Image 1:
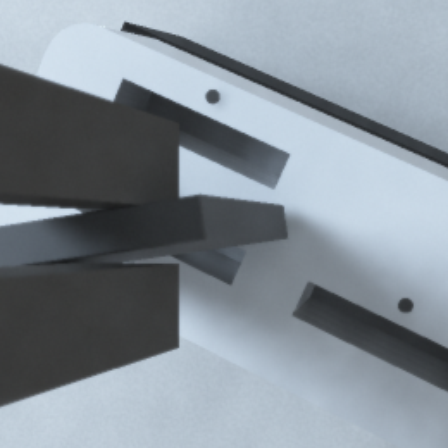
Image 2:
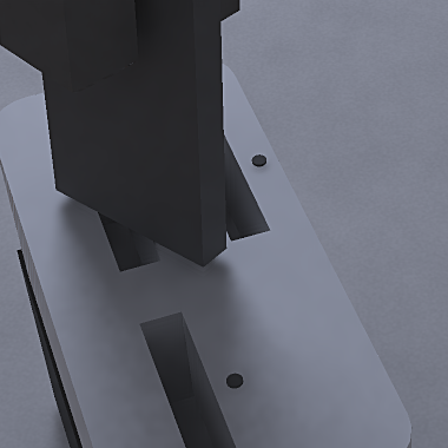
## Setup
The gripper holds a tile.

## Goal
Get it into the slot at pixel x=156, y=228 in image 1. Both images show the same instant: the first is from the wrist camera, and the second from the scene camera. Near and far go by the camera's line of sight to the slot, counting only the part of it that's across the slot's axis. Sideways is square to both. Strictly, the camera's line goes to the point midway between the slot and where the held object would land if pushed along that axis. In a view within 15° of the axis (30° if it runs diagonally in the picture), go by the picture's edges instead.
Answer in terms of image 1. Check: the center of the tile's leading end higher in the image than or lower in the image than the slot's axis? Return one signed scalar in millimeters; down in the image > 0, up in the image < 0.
2.9
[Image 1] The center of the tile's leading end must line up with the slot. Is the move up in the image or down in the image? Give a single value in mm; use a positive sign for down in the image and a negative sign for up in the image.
-2.9
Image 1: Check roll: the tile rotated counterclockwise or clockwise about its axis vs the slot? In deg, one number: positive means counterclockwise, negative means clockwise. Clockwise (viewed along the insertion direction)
34
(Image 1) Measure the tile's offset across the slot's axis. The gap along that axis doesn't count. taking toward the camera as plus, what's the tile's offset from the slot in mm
+5.6 mm
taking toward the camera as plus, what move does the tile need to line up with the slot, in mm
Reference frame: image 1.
-5.6 mm
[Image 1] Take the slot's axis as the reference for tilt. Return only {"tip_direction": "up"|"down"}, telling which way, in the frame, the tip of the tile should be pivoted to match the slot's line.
{"tip_direction": "up"}
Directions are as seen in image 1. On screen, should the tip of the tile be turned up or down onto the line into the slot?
up
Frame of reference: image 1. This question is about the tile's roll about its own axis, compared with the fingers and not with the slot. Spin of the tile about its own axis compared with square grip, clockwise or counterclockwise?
Counterclockwise
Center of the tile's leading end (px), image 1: (197, 235)
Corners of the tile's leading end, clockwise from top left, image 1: (110, 231), (283, 205), (288, 238), (114, 263)
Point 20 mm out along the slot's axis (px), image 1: (111, 244)
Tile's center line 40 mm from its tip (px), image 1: (92, 234)
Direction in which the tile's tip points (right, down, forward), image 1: [0.32, 0.00, 0.95]
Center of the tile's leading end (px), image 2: (139, 219)
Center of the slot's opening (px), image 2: (114, 199)
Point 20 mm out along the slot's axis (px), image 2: (93, 83)
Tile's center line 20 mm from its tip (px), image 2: (130, 93)
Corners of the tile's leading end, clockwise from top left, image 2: (56, 191), (80, 174), (226, 249), (203, 268)
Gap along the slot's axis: 1.1 mm
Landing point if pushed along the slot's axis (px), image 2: (140, 225)
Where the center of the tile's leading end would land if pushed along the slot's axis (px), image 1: (199, 234)
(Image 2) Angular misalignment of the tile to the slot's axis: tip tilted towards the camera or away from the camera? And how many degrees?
Towards, 5°
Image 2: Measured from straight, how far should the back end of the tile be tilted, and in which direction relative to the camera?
5°, toward the camera
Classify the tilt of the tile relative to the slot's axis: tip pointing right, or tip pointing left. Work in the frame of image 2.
Left
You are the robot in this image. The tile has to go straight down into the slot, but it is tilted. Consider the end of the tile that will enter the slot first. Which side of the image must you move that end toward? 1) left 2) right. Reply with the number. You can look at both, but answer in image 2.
2
